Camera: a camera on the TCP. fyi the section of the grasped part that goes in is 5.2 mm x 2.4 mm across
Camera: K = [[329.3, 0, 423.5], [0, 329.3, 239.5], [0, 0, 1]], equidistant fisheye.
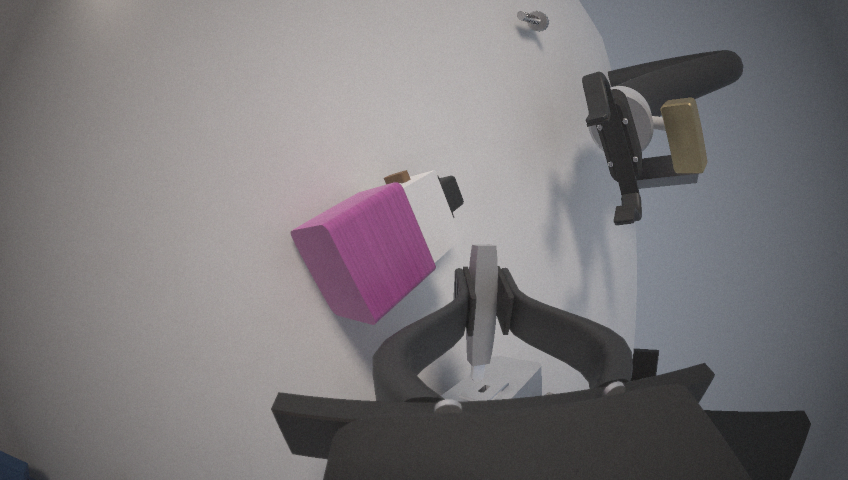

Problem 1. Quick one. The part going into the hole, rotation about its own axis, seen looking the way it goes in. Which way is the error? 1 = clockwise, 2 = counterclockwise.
1

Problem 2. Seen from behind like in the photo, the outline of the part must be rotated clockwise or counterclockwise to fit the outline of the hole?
counterclockwise

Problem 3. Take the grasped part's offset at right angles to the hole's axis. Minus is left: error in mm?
-2.6 mm

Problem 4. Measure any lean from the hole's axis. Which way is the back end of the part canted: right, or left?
It's canted right.

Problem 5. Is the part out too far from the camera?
No

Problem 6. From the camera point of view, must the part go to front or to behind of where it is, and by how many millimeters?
To behind, 3.2 mm
